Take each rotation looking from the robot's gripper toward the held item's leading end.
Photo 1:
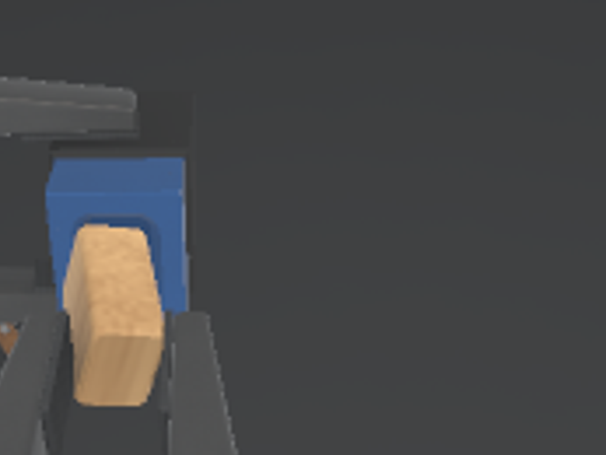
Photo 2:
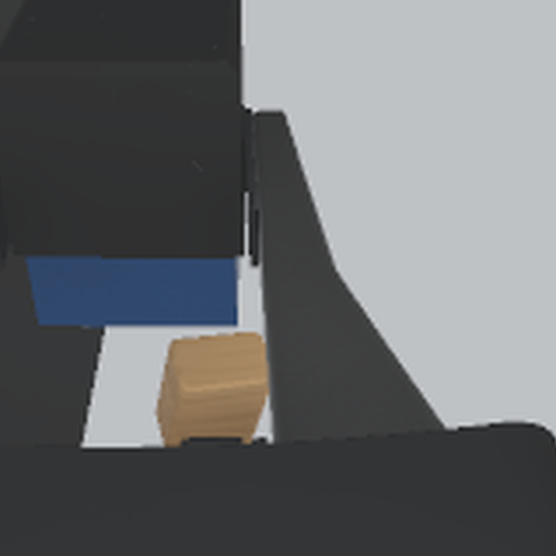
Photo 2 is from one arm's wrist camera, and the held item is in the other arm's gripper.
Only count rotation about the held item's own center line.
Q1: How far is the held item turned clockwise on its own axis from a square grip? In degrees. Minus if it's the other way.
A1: 17
